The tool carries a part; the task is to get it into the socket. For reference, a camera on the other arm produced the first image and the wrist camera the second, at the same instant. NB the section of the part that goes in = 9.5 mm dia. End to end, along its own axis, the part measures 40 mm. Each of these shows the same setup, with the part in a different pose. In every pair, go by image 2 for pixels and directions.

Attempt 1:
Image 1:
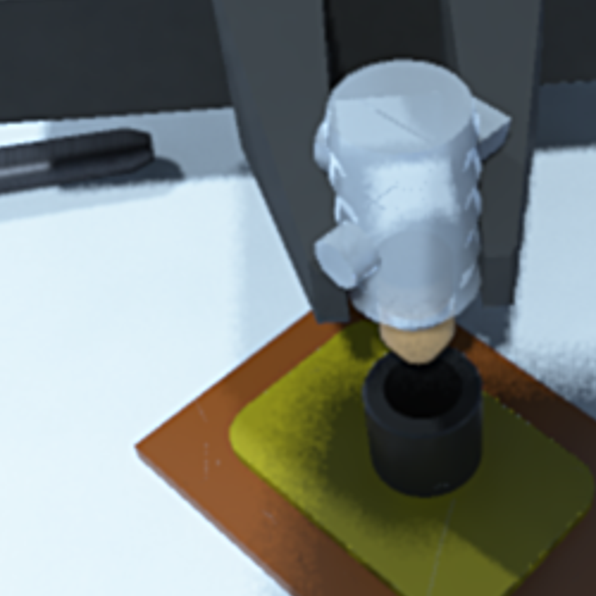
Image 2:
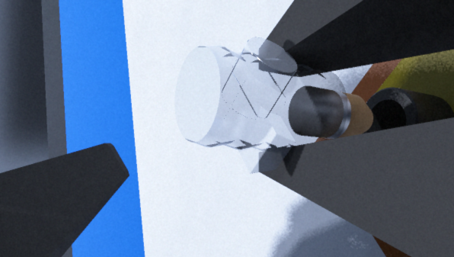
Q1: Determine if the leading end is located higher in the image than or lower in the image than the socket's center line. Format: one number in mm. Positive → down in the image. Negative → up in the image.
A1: -0.3
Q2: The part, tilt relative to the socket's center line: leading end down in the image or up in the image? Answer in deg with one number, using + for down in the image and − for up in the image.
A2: 1
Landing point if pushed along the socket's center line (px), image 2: [387, 122]
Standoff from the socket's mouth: 8.1 mm

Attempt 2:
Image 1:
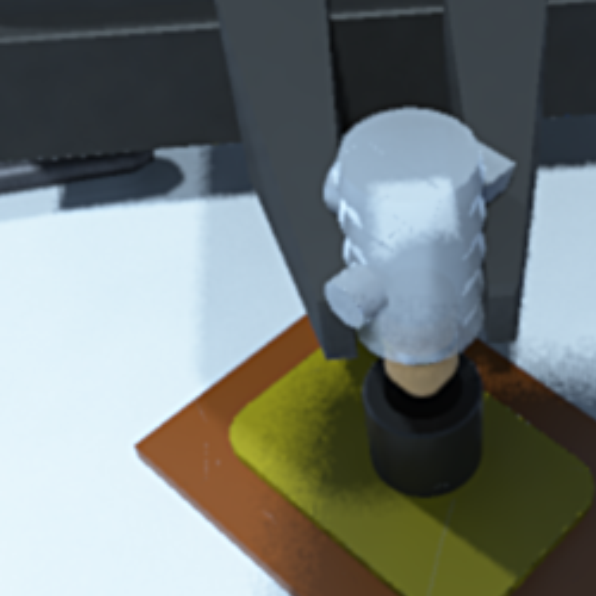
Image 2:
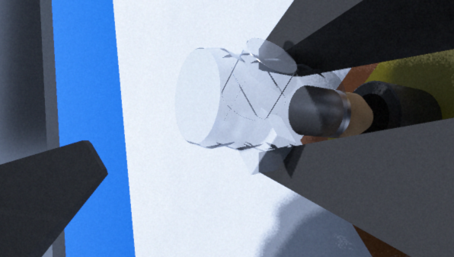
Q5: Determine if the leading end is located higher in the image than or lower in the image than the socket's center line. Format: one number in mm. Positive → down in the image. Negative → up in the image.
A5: 0.0
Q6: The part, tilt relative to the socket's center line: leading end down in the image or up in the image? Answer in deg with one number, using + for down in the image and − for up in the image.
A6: 0
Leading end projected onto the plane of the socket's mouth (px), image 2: [368, 118]
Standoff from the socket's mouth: 1.7 mm

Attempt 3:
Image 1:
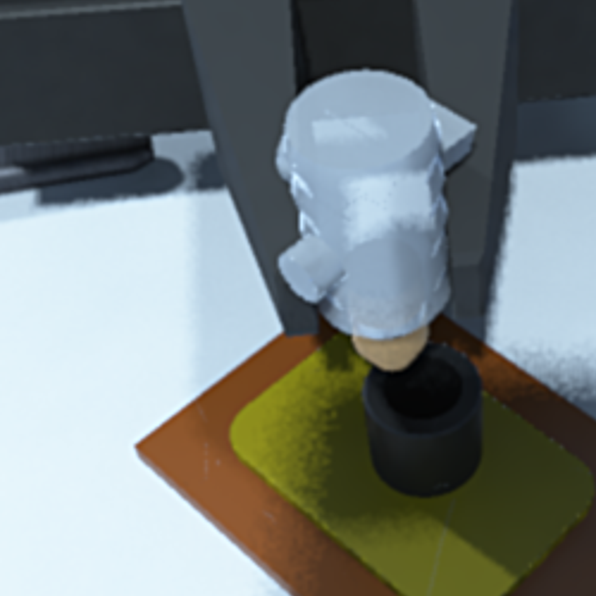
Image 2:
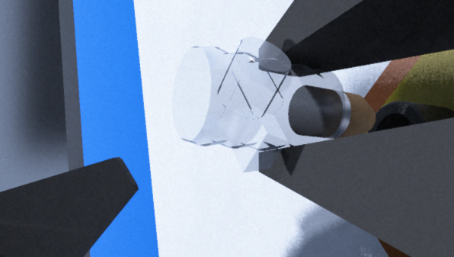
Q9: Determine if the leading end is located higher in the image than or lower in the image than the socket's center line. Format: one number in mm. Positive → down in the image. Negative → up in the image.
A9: -3.5
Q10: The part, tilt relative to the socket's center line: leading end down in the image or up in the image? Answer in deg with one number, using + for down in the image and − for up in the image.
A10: 2
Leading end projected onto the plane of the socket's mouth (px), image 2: [392, 121]
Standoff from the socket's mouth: 8.3 mm

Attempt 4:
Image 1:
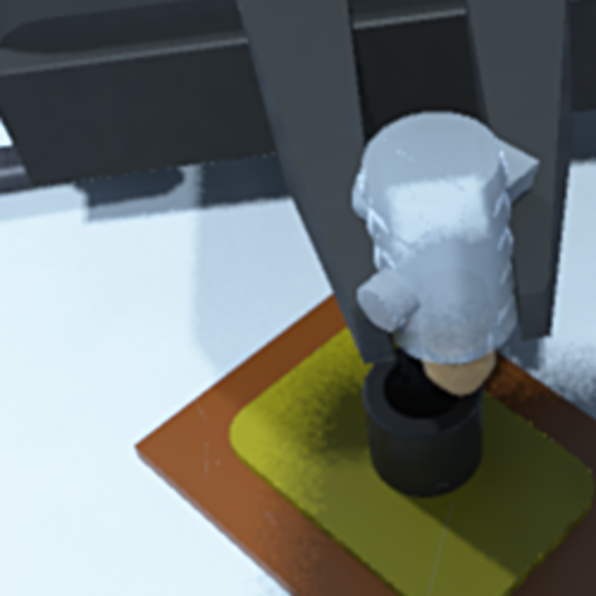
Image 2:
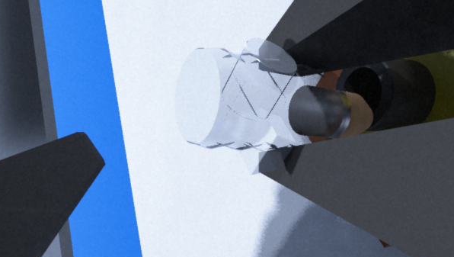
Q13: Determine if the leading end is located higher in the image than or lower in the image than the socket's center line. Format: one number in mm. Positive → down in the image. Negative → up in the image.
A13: 5.2
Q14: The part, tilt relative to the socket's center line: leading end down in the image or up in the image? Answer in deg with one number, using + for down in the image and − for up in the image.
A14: 4
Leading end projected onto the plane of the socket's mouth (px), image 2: [364, 118]
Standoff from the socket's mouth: 0.3 mm

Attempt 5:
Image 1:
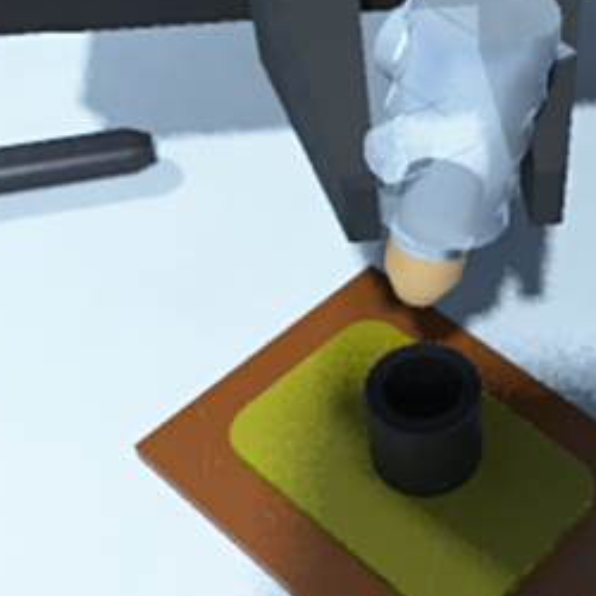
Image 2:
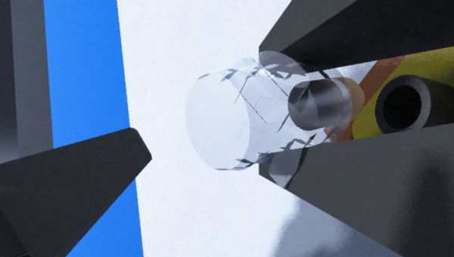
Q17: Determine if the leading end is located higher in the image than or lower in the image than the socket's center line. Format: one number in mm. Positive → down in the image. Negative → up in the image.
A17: -0.1
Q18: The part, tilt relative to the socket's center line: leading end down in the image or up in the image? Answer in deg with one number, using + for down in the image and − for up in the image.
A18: -11
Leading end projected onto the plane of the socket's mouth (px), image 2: [403, 107]
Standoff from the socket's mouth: 19.0 mm
